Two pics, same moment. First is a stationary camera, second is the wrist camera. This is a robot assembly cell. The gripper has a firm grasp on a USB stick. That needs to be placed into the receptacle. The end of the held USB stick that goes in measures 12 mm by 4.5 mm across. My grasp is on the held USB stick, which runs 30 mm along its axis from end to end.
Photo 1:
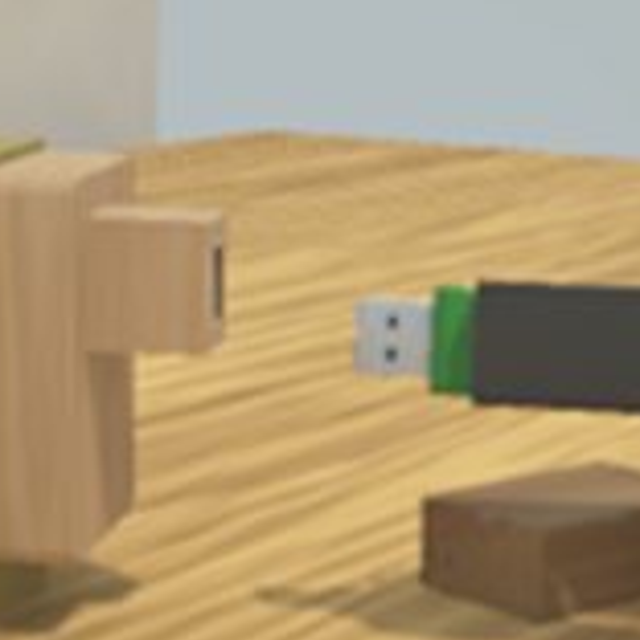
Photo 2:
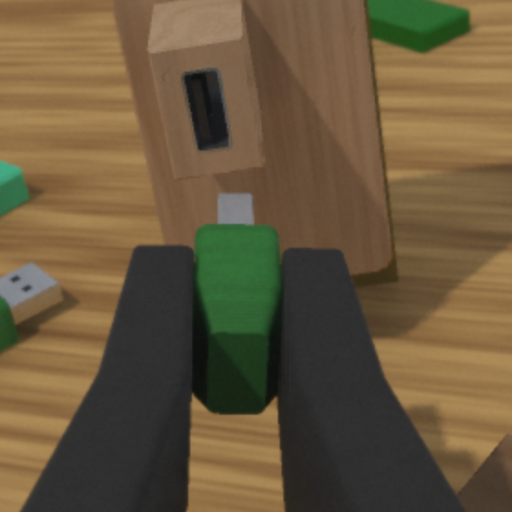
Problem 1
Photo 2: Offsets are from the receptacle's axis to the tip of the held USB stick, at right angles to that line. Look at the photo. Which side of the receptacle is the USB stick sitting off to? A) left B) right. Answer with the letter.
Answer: B
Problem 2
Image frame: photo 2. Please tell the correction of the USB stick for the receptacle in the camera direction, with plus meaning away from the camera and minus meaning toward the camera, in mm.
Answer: -7.5 mm
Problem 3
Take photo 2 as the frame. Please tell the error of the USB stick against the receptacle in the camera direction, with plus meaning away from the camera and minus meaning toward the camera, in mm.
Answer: +7.5 mm
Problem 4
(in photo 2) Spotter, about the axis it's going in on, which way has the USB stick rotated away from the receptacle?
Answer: Clockwise
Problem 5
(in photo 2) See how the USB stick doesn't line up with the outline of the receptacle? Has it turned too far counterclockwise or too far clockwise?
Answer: clockwise
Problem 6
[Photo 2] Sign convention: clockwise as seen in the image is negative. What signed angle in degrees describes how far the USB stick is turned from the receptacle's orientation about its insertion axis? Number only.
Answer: -11
